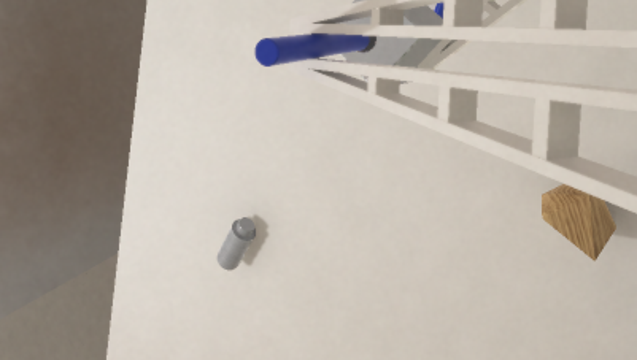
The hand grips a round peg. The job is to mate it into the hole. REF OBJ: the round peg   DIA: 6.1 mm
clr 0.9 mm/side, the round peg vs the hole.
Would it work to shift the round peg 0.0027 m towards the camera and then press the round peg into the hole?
No. That move goes the wrong way. Tilt the round peg's rear end 4° up in the image, pivoting on its leading end. Shift the round peg 0.0027 m away from the camera. Then guide it straight in.

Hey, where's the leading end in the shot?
(359, 39)

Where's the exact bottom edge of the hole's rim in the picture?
(362, 52)

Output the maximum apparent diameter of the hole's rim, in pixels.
26 px

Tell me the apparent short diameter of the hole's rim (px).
25 px

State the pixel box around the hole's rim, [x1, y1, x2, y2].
[351, 26, 375, 52]

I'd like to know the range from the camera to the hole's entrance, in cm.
18.4 cm

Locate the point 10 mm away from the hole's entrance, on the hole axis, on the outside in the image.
(350, 38)

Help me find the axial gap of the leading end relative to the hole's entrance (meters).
0.0100 m

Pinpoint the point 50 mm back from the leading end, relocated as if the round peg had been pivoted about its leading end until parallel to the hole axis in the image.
(272, 37)

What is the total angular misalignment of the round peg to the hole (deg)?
4°
